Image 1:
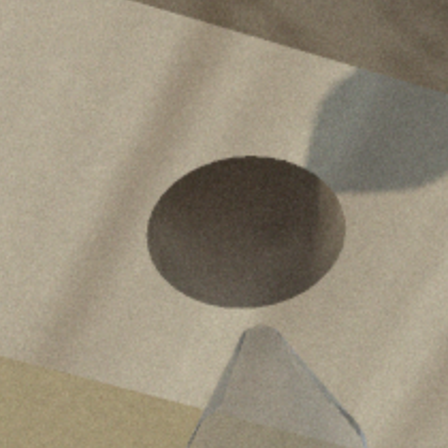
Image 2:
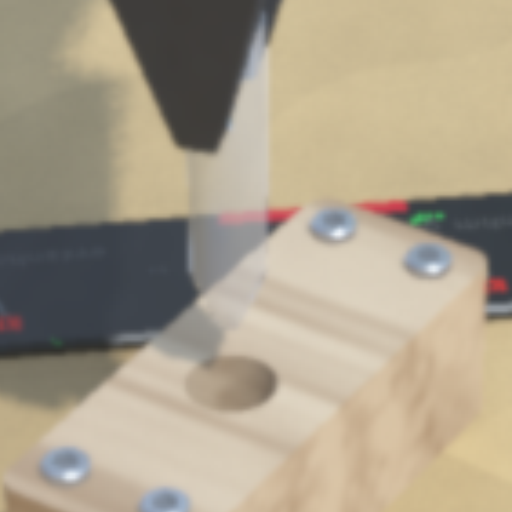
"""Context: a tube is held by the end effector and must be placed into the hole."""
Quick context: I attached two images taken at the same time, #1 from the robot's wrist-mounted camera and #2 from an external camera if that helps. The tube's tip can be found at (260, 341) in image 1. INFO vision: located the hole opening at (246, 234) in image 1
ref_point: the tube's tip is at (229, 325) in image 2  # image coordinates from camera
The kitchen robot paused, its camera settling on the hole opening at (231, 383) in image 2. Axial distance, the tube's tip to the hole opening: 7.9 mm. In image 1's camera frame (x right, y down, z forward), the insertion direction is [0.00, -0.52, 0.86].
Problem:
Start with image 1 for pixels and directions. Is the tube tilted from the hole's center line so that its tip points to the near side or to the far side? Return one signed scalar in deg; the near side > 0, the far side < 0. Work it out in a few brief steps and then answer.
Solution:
If it were straight, the tube would be seen about 44° from end-on
It's seen about 44° from end-on
Its rear end leans 44 - 44 = 0°
=> 0

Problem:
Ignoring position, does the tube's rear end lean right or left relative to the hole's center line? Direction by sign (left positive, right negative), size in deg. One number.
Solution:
0
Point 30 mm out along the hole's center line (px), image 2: (227, 154)
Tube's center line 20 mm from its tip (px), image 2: (227, 171)
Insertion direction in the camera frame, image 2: [-0.02, 0.82, 0.57]
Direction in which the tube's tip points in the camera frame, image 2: [-0.03, 0.82, 0.57]
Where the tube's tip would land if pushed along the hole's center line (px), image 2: (230, 383)
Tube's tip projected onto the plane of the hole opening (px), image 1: (246, 232)
